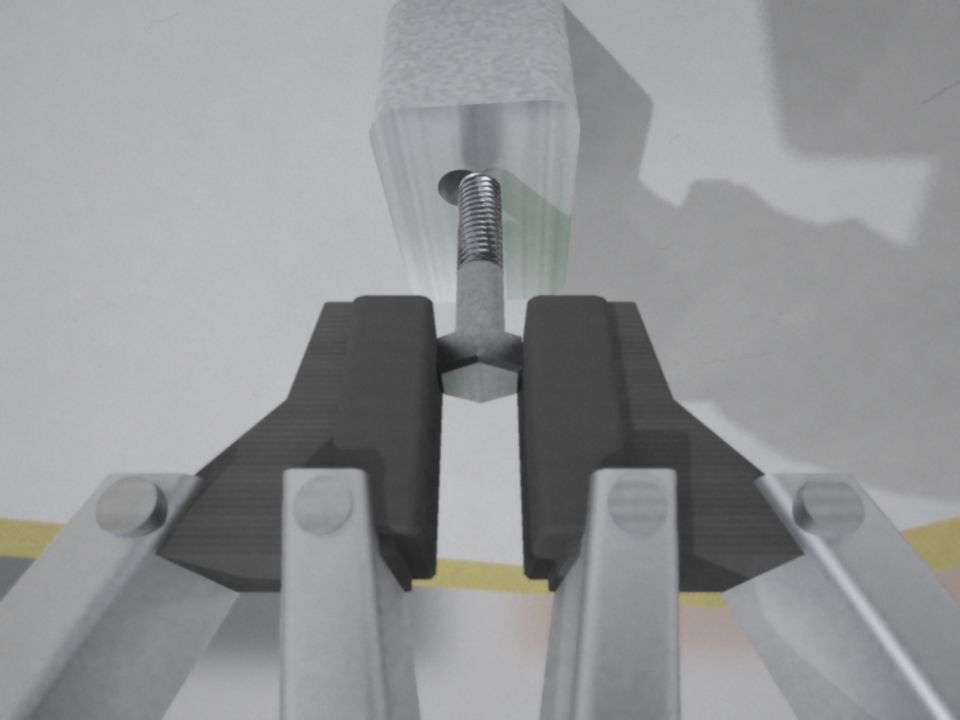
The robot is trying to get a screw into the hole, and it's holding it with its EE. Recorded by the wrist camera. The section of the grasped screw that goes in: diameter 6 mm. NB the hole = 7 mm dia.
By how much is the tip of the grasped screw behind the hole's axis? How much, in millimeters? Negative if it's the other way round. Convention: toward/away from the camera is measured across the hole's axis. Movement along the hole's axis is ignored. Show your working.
Tip at (480, 187), hole at (461, 188)
Gap along the axis ≈ 3.1 mm
Pushed straight in, it lands at (480, 172)
Its miss has a component of 16.5 px toward the viewer
Scale that way ≈ 5.48 px/mm
Offset = 16.5 / 5.48 = 3.0 mm
So: -3.0
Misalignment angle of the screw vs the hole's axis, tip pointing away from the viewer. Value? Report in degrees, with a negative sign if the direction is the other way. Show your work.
If it were straight, the screw would be seen about 42° from end-on
It's seen about 42° from end-on
Its back end leans 42 - 42 = 0°
So: 0
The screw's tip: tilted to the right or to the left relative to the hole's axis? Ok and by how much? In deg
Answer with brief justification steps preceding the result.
Tip at (480, 187)
30 mm back along its center line: (480, 377)
If it were straight, that would be at (480, 377)
The difference has a component of 0.0 px to the right
At about 9.01 px/mm, that's 0.0 / 9.01 = 0.0 mm
Its back end leans asin(0.0 / 30) = 0° that way
So: 0 degrees
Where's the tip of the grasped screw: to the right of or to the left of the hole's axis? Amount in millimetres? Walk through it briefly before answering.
Tip at (480, 187), hole at (461, 188)
Gap along the axis ≈ 3.1 mm
Pushed straight in, it lands at (480, 172)
Its miss has a component of 18.1 px to the right
Scale that way ≈ 7.0 px/mm
Offset = 18.1 / 7.0 = 2.6 mm
So: 2.6 mm right
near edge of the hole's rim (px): (461, 169)
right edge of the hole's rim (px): (485, 189)
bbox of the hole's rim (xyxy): [437, 169, 485, 206]
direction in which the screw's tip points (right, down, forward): [0.00, -0.86, 0.51]
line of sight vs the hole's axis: 42 degrees
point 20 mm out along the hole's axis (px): (459, 299)
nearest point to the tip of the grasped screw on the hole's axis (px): (461, 203)
